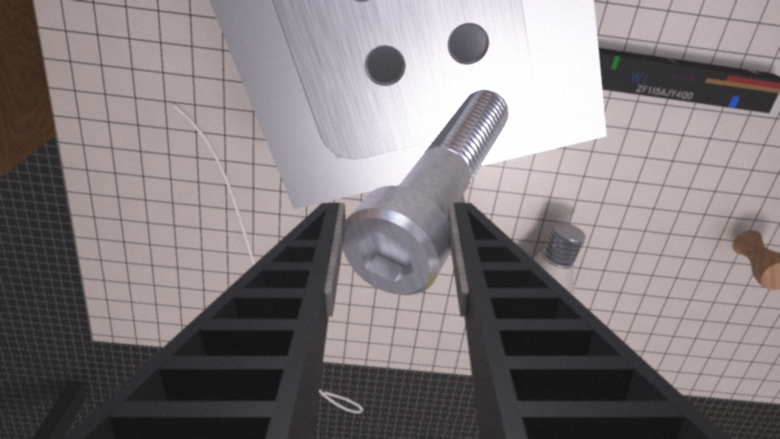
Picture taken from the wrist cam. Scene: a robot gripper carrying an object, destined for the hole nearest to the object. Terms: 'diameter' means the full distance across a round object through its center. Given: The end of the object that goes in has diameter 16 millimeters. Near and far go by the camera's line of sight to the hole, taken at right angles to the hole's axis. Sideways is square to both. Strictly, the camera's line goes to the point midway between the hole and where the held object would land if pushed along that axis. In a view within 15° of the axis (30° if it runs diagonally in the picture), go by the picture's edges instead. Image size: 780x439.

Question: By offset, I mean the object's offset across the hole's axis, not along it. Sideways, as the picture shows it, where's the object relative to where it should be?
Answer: Too far left

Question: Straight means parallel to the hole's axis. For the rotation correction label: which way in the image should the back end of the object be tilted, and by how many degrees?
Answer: Right, 24°

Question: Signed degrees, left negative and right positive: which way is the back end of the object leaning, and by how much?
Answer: -24°
